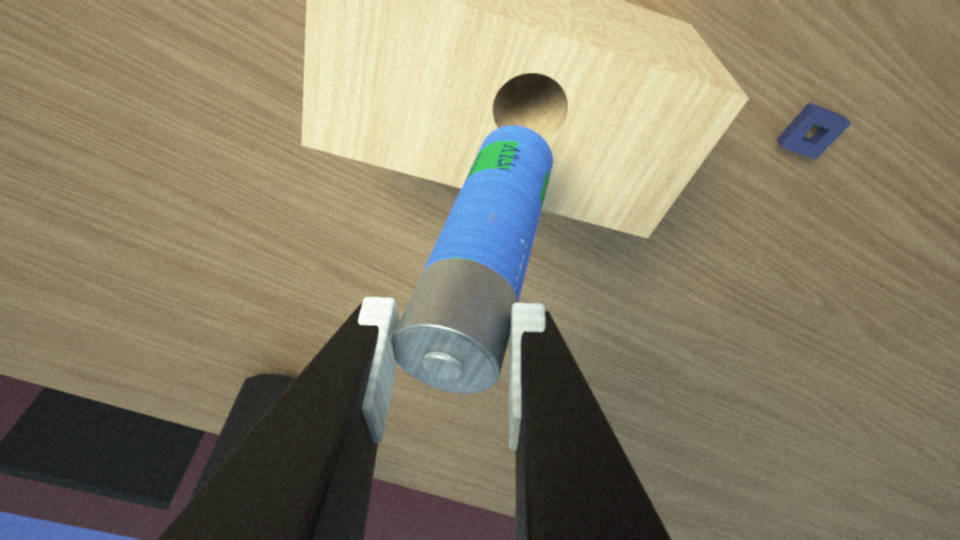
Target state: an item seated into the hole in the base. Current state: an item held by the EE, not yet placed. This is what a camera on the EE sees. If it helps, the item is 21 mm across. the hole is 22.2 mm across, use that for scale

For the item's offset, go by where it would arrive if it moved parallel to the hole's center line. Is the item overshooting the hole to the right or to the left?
left

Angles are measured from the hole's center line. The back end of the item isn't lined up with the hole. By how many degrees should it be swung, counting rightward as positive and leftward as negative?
+11°

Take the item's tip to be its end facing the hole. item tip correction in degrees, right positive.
-11

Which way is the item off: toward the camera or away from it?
Away from the camera, 6.8 mm.
